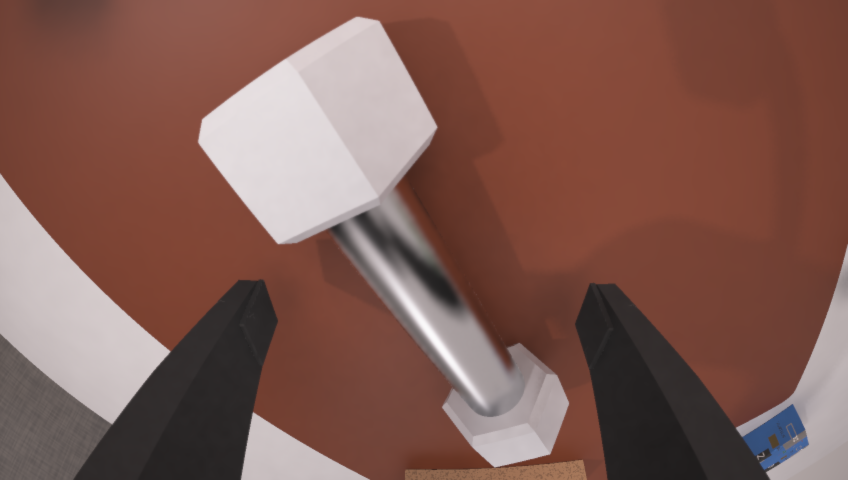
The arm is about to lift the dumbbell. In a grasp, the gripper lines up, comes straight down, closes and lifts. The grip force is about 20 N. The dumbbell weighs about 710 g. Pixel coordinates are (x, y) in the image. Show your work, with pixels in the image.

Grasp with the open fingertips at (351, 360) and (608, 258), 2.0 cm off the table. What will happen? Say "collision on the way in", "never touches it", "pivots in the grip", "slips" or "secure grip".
Way in: clear.
The fingers overlap it by 1.3 cm from their tips.
Width at the pads: 2.4 cm
Once gripped, the pads press on it head-on.
Weight: about 710 g
Center of mass: (440, 312), 0.7 cm horizontally from the middle of where it's gripped
The pads can hold that.
Answer: secure grip
